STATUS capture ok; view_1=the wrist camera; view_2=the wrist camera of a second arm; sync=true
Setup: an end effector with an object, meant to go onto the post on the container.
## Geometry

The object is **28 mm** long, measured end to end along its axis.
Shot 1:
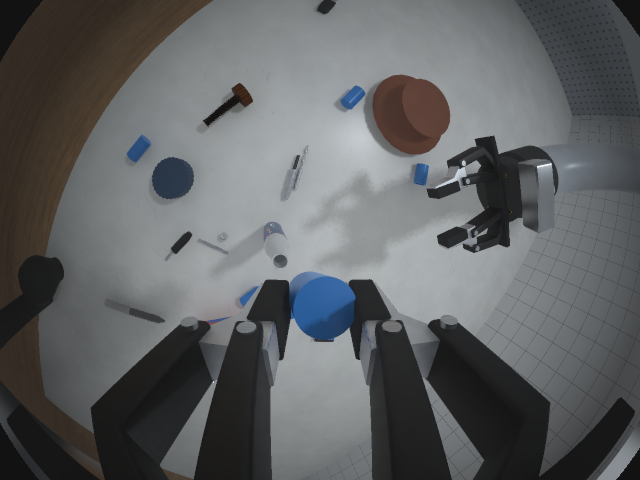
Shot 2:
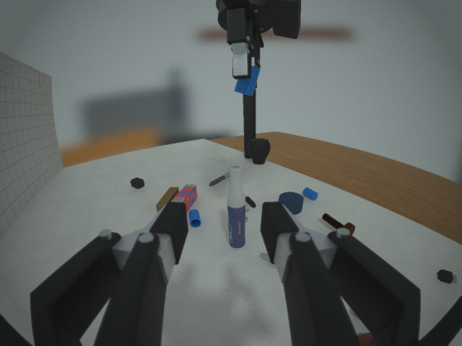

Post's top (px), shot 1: [280, 261]
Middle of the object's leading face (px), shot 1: [309, 294]
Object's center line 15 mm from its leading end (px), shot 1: [316, 300]
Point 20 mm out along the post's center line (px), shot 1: [282, 271]
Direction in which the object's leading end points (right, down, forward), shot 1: [-0.23, 0.07, 0.97]
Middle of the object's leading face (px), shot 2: [243, 93]
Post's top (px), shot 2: [235, 167]
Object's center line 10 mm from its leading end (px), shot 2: [245, 84]
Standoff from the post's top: 79 mm
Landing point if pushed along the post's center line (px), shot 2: [244, 169]
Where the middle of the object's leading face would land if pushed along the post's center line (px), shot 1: [287, 244]
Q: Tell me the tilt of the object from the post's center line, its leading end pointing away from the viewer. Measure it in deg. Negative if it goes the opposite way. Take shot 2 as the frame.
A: 3
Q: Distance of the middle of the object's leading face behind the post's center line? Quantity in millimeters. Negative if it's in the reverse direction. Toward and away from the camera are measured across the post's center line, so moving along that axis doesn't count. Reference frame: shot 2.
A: -9
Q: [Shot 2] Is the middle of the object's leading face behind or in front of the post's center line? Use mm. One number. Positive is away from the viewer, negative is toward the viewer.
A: -9
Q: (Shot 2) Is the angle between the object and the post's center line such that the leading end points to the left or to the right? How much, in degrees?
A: 18° left
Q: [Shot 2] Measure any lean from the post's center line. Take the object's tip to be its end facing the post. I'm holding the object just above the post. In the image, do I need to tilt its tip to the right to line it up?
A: Yes
